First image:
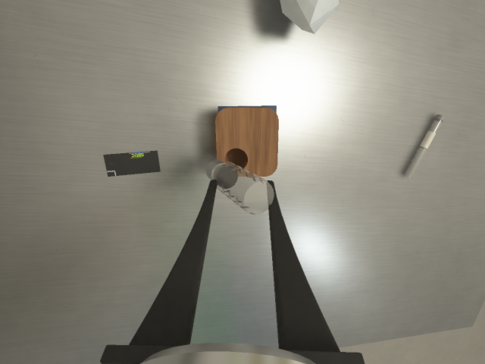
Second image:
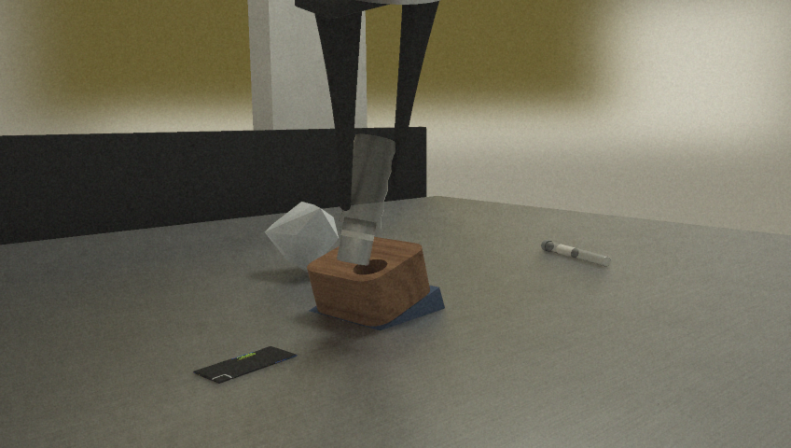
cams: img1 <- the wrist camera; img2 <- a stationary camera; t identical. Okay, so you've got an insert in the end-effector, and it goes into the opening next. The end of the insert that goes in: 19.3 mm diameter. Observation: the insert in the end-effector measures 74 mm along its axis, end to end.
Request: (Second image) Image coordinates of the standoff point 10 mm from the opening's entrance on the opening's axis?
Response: (366, 252)
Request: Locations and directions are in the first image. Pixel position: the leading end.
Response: (215, 169)
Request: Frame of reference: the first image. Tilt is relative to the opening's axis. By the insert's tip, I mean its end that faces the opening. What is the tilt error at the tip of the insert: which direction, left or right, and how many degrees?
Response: Left, 30°
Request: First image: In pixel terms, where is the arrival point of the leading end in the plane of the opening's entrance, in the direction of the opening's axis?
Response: (217, 166)
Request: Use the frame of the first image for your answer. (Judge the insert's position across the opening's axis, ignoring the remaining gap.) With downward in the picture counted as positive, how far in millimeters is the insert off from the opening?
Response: +6.5 mm
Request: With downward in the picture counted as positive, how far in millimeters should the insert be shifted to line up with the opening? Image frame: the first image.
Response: -6.5 mm
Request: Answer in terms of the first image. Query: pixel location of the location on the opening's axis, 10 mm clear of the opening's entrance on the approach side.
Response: (235, 162)
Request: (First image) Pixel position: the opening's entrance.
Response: (236, 159)
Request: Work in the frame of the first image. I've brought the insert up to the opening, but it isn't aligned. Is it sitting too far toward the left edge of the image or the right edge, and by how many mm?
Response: The left edge, 18.2 mm
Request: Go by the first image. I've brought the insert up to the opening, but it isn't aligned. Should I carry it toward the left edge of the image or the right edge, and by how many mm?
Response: The right edge, 18.2 mm
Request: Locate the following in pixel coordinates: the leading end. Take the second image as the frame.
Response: (352, 262)
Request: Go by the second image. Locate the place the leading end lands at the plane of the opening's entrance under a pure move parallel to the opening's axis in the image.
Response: (357, 281)
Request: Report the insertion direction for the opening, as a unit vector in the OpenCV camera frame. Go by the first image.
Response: [0.03, -0.31, 0.95]
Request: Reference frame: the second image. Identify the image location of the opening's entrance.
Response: (370, 266)
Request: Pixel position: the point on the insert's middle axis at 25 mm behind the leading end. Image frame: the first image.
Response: (227, 177)
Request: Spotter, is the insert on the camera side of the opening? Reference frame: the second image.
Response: Yes
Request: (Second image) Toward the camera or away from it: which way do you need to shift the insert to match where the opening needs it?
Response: Away
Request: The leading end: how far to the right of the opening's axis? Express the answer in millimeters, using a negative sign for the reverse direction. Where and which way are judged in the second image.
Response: -9.6
